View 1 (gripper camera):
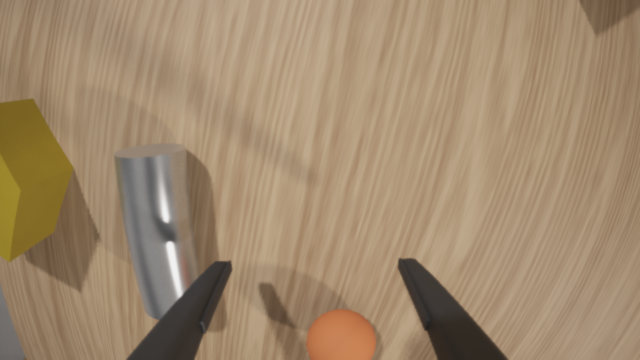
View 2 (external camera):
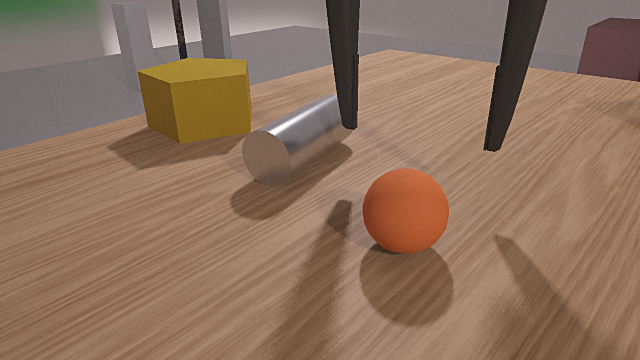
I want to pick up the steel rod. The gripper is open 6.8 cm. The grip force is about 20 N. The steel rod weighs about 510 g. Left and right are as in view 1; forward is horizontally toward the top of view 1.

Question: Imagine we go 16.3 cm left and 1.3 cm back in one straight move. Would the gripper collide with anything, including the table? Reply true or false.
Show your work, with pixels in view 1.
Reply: Path of the gripper's tip: (314, 265) to (29, 263)
Height above the table: 2.9 cm to 2.9 cm
After 2.4 cm, a finger hits the steel rod at (168, 264).
Answer: true
